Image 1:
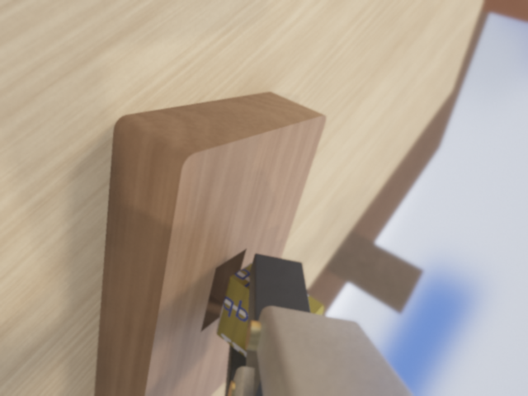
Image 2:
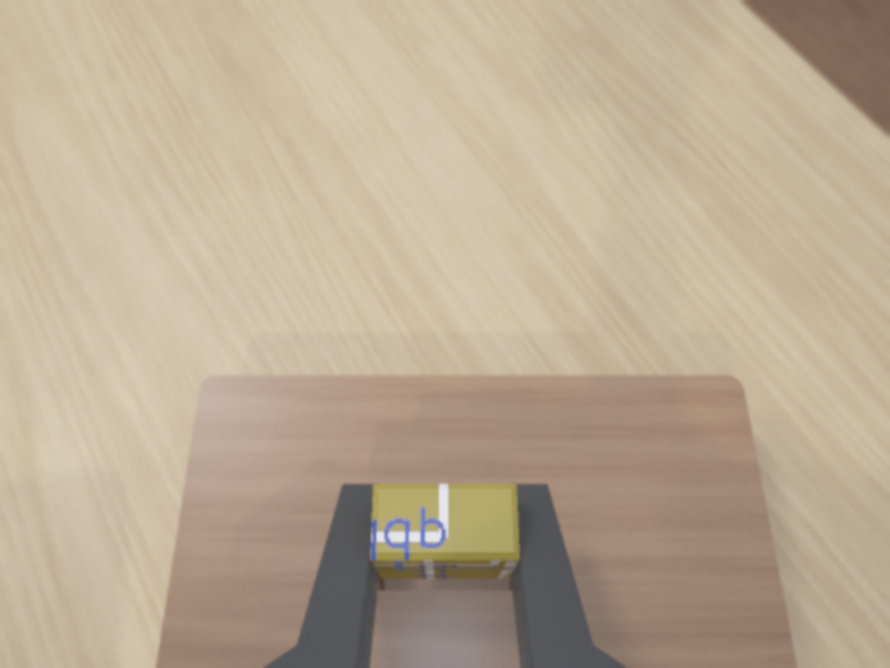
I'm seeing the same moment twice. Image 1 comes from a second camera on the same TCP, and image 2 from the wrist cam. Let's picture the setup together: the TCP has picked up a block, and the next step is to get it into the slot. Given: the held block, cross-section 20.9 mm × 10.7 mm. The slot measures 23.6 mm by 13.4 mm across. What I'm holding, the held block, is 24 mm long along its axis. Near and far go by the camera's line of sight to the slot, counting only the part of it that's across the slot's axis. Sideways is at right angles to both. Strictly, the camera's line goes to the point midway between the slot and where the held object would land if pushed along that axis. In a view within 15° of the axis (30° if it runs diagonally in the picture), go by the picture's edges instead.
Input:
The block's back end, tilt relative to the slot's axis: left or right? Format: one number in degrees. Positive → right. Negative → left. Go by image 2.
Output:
0
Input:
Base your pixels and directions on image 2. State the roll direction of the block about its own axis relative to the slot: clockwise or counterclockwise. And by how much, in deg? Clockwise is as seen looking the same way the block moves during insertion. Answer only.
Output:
0°
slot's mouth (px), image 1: (223, 290)
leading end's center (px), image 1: (233, 296)
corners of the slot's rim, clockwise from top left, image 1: (215, 267), (246, 248), (230, 309), (200, 332)
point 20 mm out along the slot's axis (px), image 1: (281, 331)
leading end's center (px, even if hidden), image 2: (445, 547)
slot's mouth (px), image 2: (447, 550)
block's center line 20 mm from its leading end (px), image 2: (445, 524)
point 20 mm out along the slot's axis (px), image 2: (447, 529)
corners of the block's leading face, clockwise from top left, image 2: (389, 520), (500, 520), (501, 574), (388, 574)
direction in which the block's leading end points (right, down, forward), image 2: [0.00, 0.43, 0.90]
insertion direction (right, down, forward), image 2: [0.00, 0.43, 0.90]
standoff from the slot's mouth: 3.5 mm
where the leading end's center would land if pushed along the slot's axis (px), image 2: (444, 550)
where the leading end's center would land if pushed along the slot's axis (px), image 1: (223, 289)
